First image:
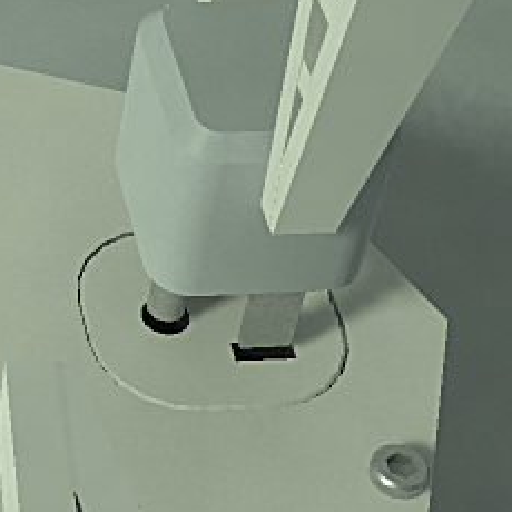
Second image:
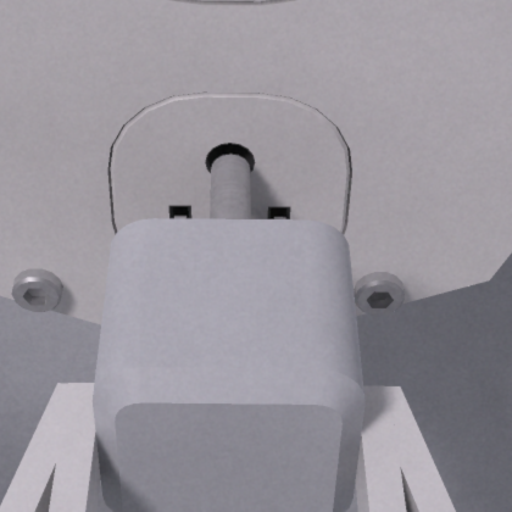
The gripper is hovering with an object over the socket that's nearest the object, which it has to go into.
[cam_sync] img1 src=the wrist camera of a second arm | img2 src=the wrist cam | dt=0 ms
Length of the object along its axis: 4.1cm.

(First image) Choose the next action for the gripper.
It's lined up and straight, so guide it straight in.
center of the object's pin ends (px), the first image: (210, 307)
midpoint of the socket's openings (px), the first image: (210, 314)
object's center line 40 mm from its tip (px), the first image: (268, 70)
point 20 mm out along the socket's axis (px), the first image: (237, 203)
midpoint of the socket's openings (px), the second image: (229, 198)
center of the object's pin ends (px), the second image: (230, 203)
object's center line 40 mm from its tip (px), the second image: (228, 461)
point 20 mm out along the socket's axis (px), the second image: (228, 311)
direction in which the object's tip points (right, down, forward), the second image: [0.01, -0.66, 0.75]
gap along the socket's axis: 1.1 mm
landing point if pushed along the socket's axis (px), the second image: (230, 197)
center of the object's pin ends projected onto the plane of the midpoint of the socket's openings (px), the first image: (209, 313)
